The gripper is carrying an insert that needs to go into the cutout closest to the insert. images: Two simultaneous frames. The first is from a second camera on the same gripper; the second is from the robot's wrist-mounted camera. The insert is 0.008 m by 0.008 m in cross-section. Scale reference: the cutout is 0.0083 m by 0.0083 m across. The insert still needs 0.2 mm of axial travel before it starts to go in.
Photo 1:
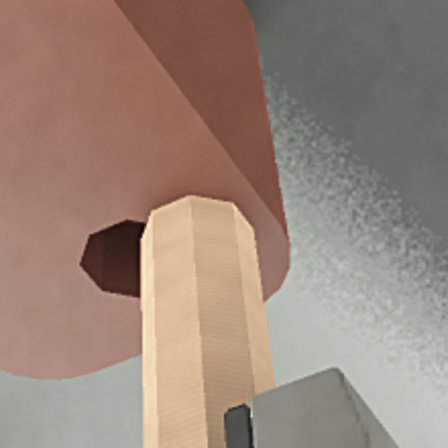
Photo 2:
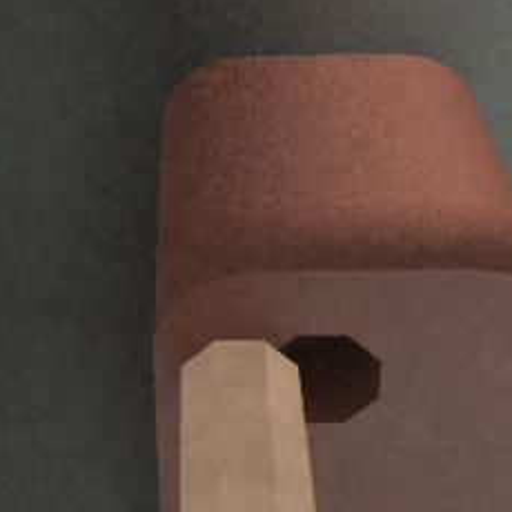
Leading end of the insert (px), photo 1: (197, 235)
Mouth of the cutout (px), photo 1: (135, 259)
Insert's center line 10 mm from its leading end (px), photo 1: (207, 370)
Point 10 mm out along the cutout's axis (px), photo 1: (134, 393)
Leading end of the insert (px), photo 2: (239, 385)
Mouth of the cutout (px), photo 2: (320, 380)
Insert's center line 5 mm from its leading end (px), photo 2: (243, 450)
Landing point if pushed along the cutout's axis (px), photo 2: (239, 382)
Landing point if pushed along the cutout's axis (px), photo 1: (196, 232)
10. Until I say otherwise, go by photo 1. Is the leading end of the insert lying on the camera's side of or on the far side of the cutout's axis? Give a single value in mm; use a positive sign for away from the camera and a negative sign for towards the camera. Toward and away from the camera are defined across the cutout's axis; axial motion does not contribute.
-3
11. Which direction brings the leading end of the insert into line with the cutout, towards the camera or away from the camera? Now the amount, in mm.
Away, 3 mm
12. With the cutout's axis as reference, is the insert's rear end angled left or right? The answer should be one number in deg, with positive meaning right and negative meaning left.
1
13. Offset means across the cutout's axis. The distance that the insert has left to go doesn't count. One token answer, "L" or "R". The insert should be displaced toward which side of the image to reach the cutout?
L
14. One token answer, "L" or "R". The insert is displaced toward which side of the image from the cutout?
R
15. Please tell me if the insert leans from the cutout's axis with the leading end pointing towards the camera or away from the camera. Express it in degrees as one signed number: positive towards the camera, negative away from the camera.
1
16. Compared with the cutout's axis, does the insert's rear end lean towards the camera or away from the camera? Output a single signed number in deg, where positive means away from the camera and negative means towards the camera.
1
